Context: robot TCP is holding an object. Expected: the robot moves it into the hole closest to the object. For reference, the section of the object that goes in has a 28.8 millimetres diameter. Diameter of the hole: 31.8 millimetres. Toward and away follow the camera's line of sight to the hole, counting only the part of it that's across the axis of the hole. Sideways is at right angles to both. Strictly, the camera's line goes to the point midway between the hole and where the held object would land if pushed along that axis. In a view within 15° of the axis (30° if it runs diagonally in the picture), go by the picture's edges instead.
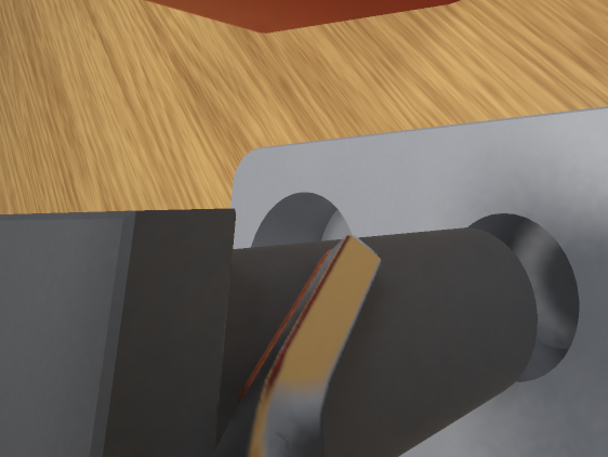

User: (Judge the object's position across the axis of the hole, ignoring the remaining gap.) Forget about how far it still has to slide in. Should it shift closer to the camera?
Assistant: Yes
